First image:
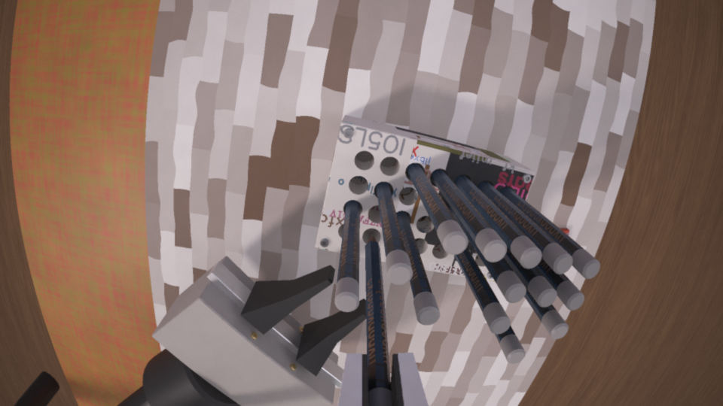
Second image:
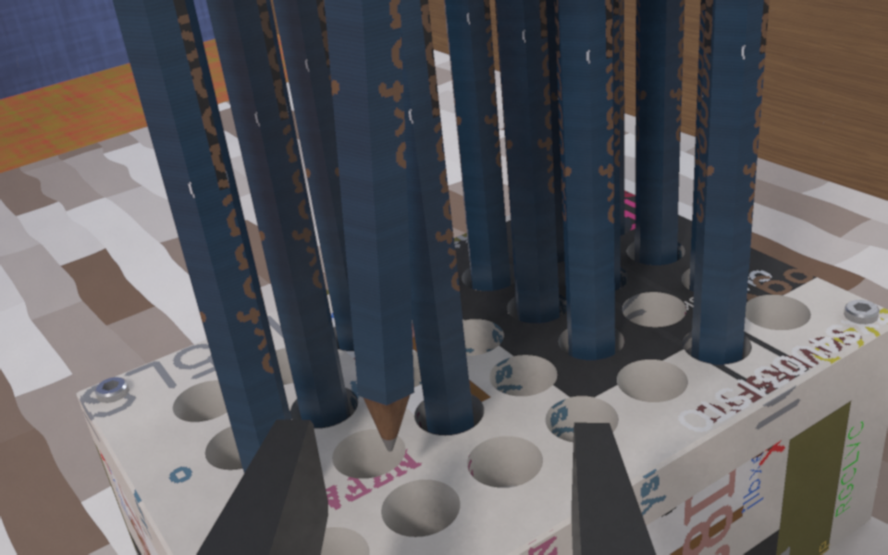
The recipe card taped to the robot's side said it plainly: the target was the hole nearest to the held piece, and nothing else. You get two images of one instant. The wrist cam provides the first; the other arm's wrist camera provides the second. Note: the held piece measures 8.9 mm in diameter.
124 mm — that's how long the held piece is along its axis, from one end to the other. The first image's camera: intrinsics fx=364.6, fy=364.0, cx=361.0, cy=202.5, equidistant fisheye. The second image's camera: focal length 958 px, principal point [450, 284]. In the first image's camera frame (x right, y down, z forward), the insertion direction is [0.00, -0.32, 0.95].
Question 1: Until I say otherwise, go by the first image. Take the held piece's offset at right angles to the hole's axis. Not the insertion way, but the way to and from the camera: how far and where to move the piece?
4.9 mm farther from the camera
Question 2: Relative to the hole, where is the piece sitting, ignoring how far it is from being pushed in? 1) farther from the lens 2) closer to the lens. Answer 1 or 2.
2
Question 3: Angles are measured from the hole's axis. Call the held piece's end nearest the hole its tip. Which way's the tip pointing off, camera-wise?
Toward the camera.
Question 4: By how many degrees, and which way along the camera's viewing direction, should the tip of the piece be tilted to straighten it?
7° away from the camera
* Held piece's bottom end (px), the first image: [371, 235]
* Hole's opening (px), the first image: [371, 236]
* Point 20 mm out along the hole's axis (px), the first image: [372, 250]
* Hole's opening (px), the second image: [420, 507]
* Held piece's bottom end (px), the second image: [390, 449]
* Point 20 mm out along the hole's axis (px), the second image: [404, 401]
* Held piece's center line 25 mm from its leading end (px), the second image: [381, 315]
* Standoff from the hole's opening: 8.8 mm
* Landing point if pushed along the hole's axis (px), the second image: [397, 493]
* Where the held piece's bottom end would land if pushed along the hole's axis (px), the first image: [371, 229]
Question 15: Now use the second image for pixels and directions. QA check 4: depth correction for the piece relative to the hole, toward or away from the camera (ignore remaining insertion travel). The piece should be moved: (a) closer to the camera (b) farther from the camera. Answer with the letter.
a
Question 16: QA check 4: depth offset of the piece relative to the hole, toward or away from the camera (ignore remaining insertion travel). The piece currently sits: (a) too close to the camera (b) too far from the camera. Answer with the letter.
b
